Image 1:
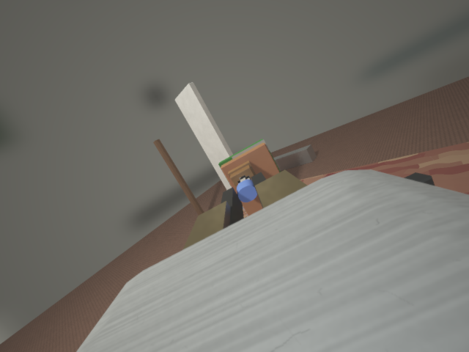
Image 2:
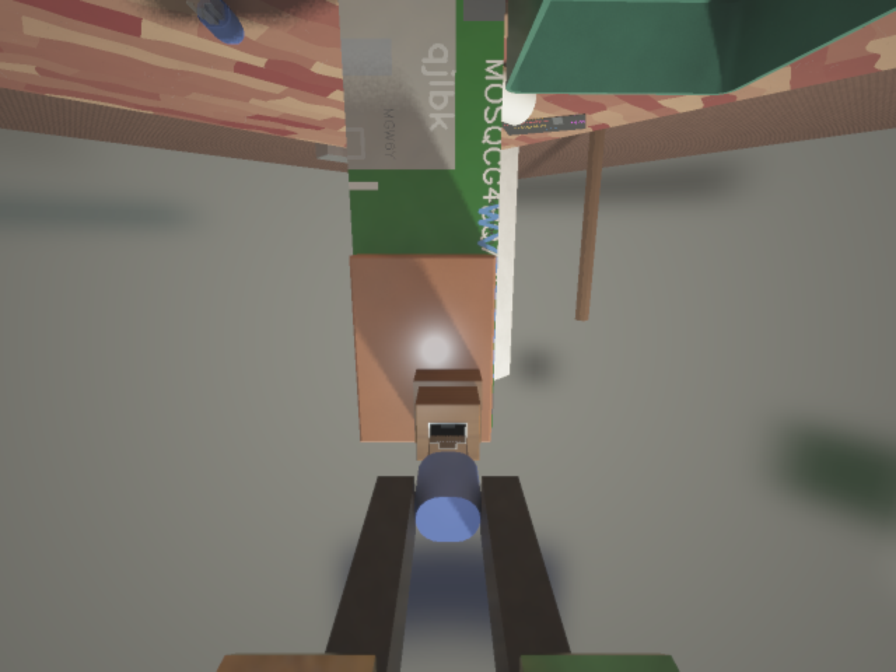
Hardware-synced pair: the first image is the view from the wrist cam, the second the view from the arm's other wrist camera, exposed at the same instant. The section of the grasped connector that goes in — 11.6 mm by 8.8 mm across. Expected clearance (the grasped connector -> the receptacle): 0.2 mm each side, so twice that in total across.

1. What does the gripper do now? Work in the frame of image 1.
It's lined up and straight, so slide it straight in.
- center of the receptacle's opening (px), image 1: x=245, y=181
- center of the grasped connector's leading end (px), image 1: x=245, y=183
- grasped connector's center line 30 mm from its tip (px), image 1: x=247, y=192
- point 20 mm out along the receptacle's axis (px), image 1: x=246, y=187
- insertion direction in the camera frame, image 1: [0.00, -0.20, 0.98]
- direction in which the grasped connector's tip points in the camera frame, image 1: [0.00, -0.20, 0.98]
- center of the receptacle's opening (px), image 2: x=447, y=433
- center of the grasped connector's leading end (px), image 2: x=447, y=445
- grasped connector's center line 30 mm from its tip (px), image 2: x=447, y=508
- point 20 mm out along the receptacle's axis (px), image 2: x=447, y=466
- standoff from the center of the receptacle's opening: 7.6 mm
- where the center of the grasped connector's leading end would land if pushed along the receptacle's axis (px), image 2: x=448, y=433
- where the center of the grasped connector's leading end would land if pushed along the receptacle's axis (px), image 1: x=244, y=181
